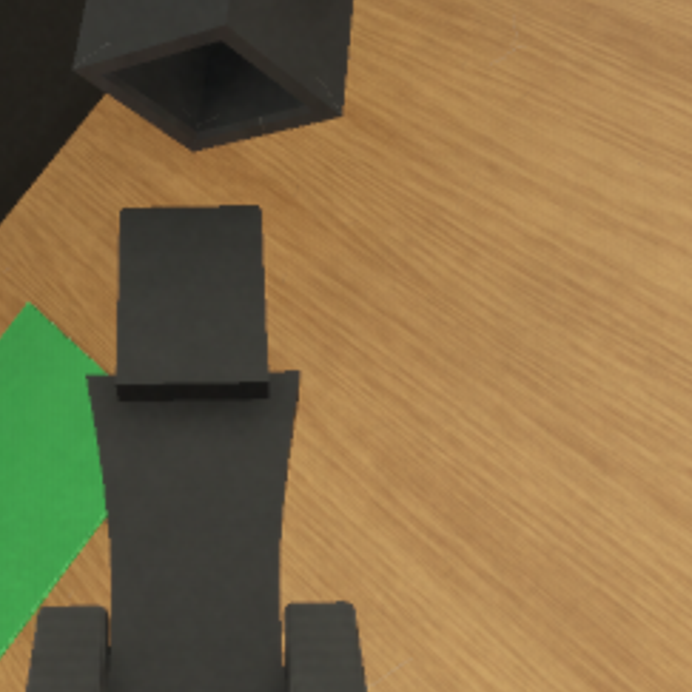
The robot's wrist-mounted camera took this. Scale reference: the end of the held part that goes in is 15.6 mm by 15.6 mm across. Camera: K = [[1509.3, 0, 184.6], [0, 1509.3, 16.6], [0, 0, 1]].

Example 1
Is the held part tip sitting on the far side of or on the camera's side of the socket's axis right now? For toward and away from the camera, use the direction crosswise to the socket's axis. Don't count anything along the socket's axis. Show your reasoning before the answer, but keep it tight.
Tip at [192, 239], socket at [207, 93]
Gap along the axis ≈ 16.2 mm
Pushed straight in, it lands at [210, 114]
Its miss has a component of 20.8 px away from the camera
Scale that way ≈ 3.97 px/mm
Offset = 20.8 / 3.97 = 5.2 mm
Answer: far side
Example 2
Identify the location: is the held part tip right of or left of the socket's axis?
right
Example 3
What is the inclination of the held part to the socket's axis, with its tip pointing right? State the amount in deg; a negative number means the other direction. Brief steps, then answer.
Tip at [192, 239]
30 mm back along its center line: [195, 498]
If it were straight, that would be at [153, 505]
The difference has a component of 40.2 px right
At about 9.71 px/mm, that's 40.2 / 9.71 = 4.1 mm
Its tail end leans asin(4.1 / 30) = 8° that way, so its tip points left
Answer: -8
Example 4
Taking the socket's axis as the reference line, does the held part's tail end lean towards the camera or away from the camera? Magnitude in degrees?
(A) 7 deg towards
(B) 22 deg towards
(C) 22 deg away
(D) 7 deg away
A
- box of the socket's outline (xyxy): [109, 44, 306, 137]
